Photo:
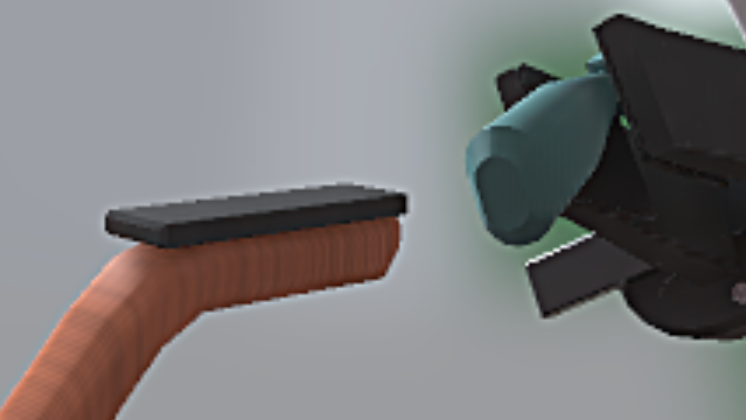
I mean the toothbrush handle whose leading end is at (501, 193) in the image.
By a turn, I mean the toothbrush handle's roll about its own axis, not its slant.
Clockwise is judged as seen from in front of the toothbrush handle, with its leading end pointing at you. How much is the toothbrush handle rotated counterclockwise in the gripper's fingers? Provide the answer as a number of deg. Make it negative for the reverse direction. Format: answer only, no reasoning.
-11

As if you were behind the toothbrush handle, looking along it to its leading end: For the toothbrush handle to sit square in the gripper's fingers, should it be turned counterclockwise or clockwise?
Clockwise

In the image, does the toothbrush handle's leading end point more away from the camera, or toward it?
Toward

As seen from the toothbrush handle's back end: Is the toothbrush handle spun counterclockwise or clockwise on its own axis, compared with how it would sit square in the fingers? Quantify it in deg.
11° counterclockwise

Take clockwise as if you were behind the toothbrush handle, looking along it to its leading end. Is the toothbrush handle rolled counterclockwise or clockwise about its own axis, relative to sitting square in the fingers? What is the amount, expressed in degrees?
11° counterclockwise
